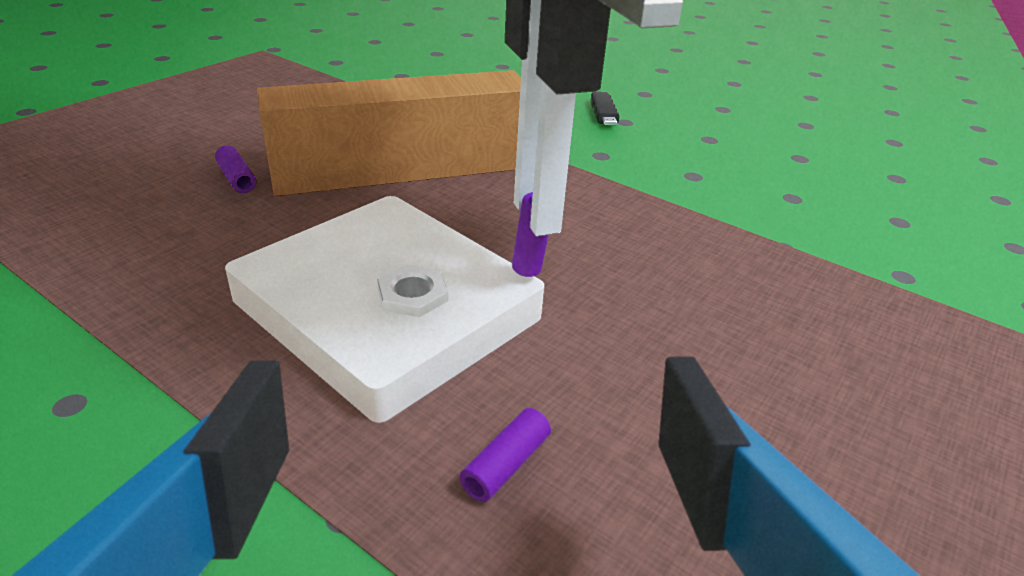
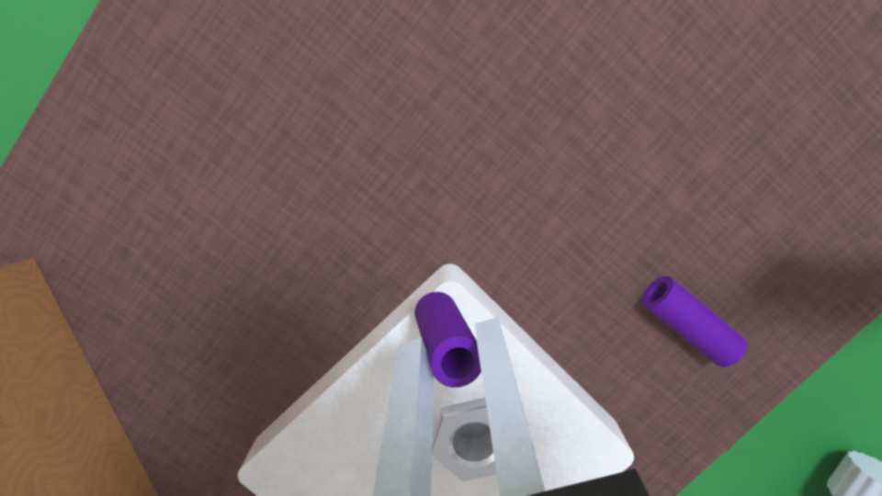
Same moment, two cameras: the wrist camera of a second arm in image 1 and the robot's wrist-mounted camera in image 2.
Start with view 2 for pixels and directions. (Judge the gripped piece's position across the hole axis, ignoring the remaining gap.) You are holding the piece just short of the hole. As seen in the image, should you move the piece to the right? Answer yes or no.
Yes

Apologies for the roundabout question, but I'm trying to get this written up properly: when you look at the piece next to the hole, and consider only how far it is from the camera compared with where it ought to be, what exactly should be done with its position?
Move it farther from the camera

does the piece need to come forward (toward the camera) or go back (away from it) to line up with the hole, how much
back, 43.5 mm

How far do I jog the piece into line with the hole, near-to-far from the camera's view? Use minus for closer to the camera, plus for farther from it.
+43.5 mm

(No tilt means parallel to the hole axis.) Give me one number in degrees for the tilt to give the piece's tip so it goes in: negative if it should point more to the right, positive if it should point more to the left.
-9°

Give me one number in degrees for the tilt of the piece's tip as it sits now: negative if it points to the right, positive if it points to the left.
+9°

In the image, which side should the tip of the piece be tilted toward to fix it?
Right

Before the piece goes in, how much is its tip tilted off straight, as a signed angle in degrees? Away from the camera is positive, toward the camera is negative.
+3°
